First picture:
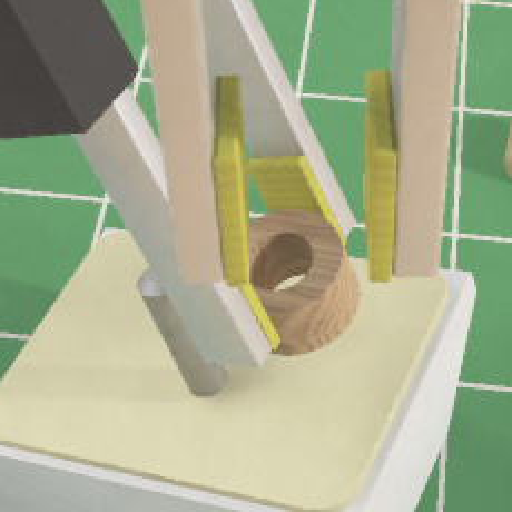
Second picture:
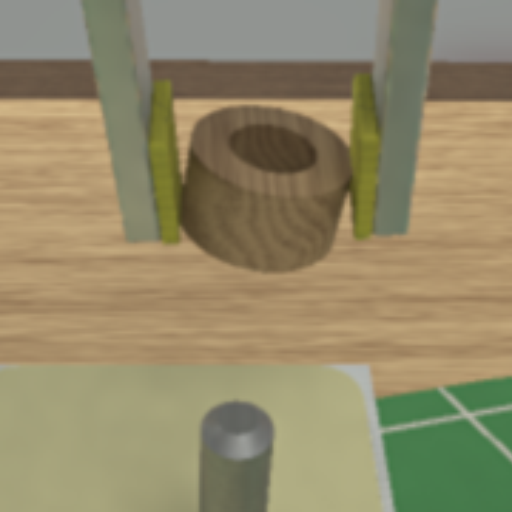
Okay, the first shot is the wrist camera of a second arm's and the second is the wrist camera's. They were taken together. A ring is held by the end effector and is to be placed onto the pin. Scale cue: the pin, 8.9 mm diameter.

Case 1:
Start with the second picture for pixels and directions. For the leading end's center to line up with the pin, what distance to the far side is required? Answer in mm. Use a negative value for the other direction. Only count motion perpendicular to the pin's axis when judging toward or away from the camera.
-34.2
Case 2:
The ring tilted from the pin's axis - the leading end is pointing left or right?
left
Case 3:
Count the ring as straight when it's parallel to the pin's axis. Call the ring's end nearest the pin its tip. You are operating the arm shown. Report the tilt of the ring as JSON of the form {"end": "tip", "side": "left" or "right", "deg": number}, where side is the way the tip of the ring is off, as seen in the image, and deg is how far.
{"end": "tip", "side": "left", "deg": 7}
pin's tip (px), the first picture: (155, 272)
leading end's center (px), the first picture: (299, 303)
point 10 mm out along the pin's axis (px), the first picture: (137, 236)
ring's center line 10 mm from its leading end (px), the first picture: (283, 270)
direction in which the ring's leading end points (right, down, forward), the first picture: [0.28, 0.59, 0.75]
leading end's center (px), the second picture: (256, 223)
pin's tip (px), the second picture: (238, 418)
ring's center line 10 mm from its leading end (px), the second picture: (269, 165)
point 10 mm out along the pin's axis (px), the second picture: (241, 361)
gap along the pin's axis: 1.8 mm
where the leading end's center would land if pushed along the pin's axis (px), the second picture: (255, 232)
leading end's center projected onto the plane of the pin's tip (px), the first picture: (301, 309)
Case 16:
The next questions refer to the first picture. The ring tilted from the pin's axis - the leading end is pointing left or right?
right
